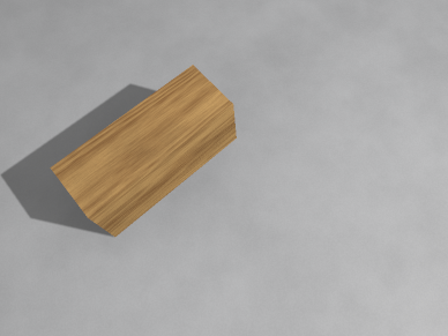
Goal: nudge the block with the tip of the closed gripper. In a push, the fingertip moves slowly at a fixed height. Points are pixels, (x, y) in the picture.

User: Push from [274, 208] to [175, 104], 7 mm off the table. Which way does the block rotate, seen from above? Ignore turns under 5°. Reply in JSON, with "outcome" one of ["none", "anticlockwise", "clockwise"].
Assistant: {"outcome": "anticlockwise"}
